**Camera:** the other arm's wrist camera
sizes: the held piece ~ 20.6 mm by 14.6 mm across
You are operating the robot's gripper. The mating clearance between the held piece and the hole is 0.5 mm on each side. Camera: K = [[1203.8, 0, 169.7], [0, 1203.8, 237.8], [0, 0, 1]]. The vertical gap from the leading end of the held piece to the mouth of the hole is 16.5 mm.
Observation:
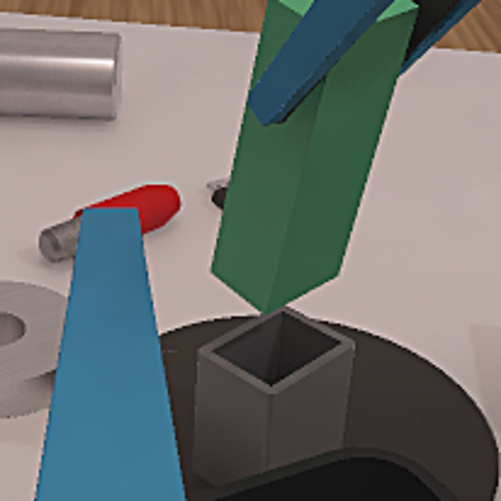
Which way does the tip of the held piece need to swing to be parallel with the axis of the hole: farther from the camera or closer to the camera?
Closer

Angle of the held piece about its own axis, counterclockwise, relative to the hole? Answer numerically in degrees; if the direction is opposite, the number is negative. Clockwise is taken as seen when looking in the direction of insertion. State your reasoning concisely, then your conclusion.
Across its tip, its midline runs from [247, 253] to [302, 295]
Matched to the hole, that would run from [247, 253] to [303, 295]
So it's rolled about 2° clockwise
So: -2

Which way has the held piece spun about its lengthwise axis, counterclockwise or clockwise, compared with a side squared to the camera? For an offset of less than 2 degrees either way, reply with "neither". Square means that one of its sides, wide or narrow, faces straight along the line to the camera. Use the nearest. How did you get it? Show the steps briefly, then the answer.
Across its tip, its midline runs from [247, 253] to [302, 295]
Square to the camera, that would run from [237, 264] to [312, 283]
So it's rolled about 35° clockwise
So: Clockwise

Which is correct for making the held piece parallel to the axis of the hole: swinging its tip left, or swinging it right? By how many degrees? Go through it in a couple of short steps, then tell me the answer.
Tip at [274, 274]
30 mm back along its center line: [308, 143]
If it were straight, that would be at [287, 129]
The difference has a component of 21.7 px right
At about 5.72 px/mm, that's 21.7 / 5.72 = 3.8 mm
Its tail end leans asin(3.8 / 30) = 7° that way, so its tip points left
So: 7 degrees right

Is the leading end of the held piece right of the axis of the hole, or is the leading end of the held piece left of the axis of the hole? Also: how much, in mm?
1.8 mm left
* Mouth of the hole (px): [277, 346]
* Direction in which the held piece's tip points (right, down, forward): [-0.14, 0.78, 0.61]
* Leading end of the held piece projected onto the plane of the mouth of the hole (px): [268, 346]
